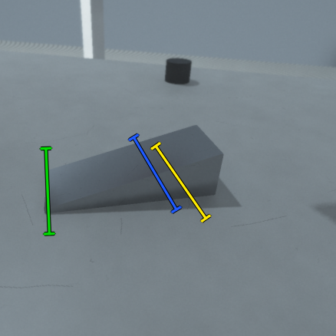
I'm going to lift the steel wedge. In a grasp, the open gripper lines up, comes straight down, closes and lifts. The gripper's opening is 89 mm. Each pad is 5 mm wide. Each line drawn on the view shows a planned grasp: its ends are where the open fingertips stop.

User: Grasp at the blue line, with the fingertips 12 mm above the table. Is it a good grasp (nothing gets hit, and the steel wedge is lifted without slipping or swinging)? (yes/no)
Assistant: yes
